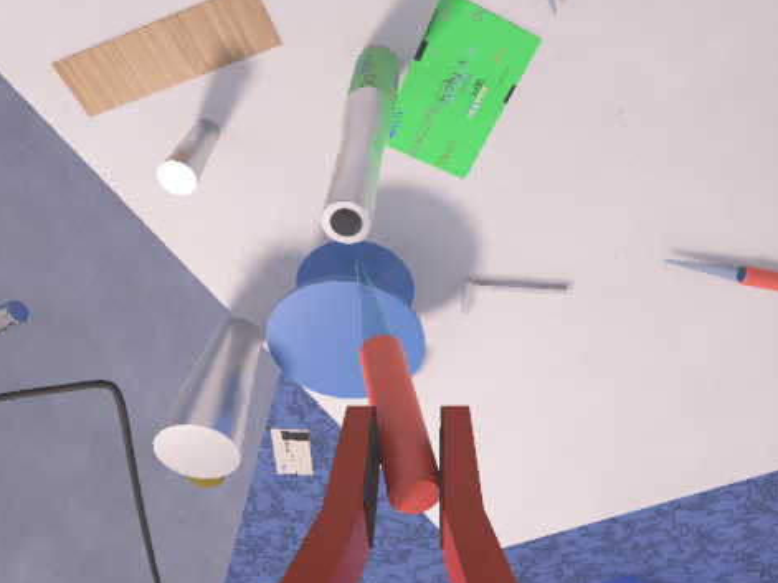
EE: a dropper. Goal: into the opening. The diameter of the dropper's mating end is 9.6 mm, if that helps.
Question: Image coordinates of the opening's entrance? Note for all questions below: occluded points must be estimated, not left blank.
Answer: [346, 222]

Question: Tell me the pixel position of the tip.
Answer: [358, 261]

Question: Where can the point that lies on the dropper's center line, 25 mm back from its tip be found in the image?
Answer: [367, 299]

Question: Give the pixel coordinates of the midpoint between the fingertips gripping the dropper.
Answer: [409, 431]

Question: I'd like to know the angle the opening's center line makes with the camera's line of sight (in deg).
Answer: 33

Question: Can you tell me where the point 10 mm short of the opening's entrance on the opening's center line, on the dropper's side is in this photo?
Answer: [342, 238]

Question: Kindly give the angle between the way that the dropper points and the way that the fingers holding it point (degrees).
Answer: 14

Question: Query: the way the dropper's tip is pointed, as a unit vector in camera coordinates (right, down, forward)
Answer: [-0.22, -0.55, 0.81]

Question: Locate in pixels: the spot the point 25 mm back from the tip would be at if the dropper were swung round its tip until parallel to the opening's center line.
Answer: [350, 307]

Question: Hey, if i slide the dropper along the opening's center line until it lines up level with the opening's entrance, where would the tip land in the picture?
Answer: [360, 246]

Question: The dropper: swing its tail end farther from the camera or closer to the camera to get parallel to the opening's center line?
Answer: farther

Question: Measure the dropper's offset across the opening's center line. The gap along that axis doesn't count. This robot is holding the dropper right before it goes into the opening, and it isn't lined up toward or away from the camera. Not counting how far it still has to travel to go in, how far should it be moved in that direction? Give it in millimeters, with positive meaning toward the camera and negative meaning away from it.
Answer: +8.2 mm

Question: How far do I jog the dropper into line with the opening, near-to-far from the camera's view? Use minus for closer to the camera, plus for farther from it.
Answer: -8.2 mm

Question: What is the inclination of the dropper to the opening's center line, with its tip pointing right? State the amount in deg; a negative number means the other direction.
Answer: -11
